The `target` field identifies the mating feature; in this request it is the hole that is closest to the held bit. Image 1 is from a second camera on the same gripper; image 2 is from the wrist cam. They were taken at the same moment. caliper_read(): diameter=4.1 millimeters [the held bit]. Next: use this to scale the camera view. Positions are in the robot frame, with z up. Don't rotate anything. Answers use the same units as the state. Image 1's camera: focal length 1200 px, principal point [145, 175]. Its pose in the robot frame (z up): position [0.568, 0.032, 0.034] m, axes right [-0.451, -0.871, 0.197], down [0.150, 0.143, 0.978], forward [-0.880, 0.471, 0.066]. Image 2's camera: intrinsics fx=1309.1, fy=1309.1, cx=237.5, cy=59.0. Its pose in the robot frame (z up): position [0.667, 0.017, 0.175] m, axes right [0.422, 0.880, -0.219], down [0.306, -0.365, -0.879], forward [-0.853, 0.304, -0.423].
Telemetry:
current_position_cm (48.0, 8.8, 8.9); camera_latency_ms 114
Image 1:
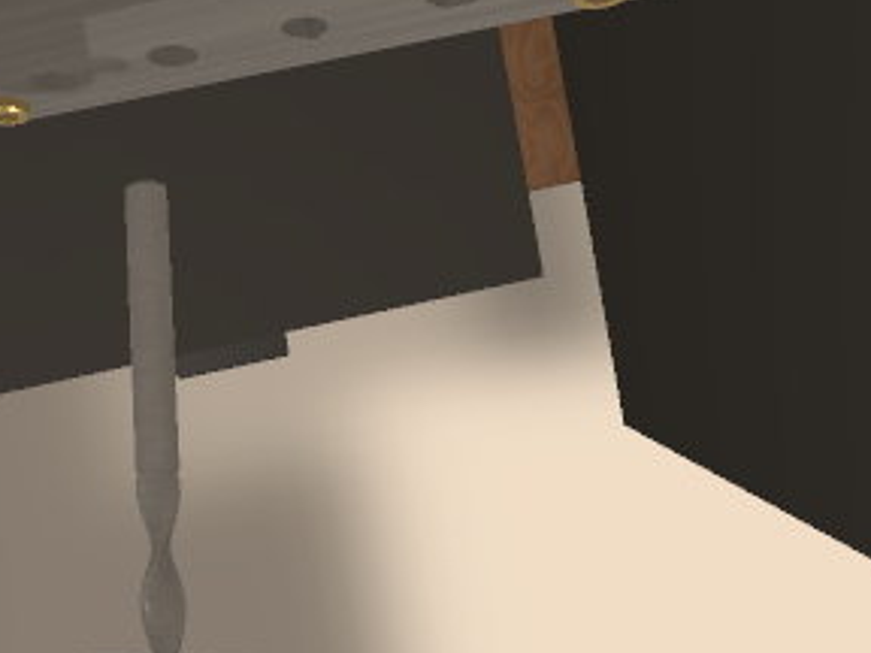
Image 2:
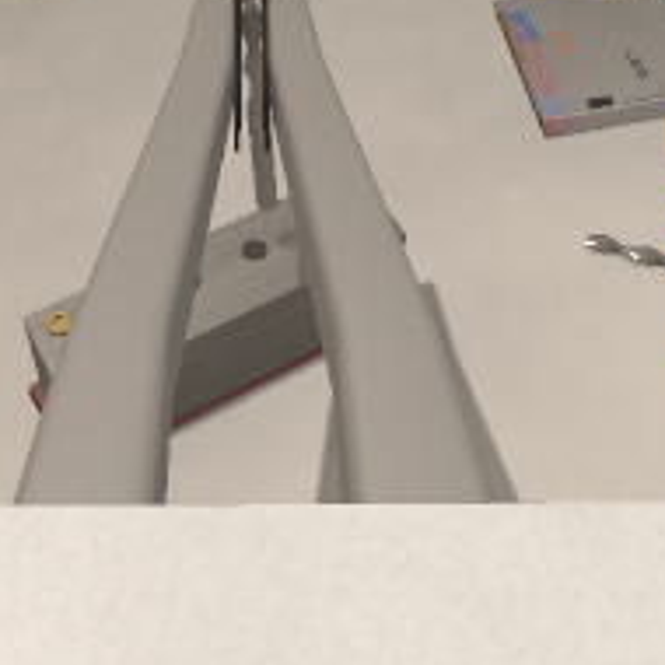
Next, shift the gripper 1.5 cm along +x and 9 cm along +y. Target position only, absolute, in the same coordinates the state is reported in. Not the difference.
(49.5, 17.8, 8.9)
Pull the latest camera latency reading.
114 ms
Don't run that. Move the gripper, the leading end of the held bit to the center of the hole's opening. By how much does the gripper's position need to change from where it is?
(-0.5, -0.3, -1.2)
